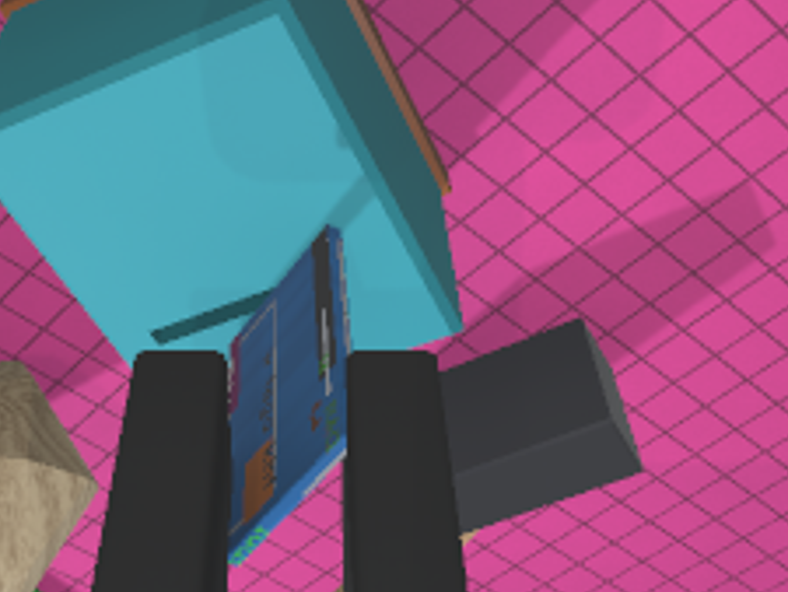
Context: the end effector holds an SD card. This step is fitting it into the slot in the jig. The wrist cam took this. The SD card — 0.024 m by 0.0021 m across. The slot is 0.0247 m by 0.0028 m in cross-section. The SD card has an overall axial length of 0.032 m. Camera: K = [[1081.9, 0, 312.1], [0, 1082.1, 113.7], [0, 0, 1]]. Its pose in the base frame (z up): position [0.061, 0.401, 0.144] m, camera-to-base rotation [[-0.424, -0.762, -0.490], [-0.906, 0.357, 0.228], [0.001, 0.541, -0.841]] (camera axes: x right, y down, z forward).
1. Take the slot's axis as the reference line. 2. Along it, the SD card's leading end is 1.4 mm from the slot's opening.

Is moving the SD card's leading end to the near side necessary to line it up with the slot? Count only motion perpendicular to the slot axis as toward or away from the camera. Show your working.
Leading end at (283, 288), slot at (236, 309)
Gap along the axis ≈ 1.4 mm
Pushed straight in, it lands at (283, 281)
Its miss has a component of 31.2 px to the near side
Scale that way ≈ 5.79 px/mm
Offset = 31.2 / 5.79 = 5.4 mm
Answer: no
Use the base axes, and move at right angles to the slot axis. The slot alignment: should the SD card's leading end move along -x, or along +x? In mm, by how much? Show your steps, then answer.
Move right ≈ -5.9 mm, along [-0.49, -0.87, 0.00]
Move to the far side ≈ 5.4 mm, along [-0.87, 0.49, 0.00]
x: -5.9 × -0.49 + 5.4 × -0.87 = -1.8 mm
Answer: -x, 1.8 mm
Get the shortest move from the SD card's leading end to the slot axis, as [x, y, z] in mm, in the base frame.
[-1.8, 7.8, 0.0]
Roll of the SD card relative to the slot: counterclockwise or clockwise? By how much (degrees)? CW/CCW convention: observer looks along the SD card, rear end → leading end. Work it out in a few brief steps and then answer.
Across its leading end, its midline runs from (276, 285) to (290, 291)
Matched to the slot, that would run from (279, 282) to (286, 293)
So it's rolled about 33° counterclockwise
Answer: counterclockwise, 33°
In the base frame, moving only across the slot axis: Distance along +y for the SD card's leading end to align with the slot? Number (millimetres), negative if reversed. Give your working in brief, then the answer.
Move right ≈ -5.9 mm, along [-0.49, -0.87, 0.00]
Move to the far side ≈ 5.4 mm, along [-0.87, 0.49, 0.00]
y: -5.9 × -0.87 + 5.4 × 0.49 = 7.8 mm
Answer: +7.8
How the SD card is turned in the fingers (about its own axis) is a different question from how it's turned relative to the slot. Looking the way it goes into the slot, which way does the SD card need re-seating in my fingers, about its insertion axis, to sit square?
Counterclockwise
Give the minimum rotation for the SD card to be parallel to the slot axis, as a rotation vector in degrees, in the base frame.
[-1, 2, 0]
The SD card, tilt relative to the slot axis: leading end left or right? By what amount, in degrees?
left, 2°
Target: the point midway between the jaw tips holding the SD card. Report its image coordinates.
(286, 427)
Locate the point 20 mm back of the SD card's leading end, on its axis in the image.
(285, 413)
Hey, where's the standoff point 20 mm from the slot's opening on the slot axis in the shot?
(225, 430)
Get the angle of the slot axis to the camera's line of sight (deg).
43°
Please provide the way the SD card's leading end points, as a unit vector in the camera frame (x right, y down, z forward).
[-0.04, -0.57, 0.82]
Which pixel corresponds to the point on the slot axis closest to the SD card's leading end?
(235, 317)
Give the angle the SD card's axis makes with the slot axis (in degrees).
3°
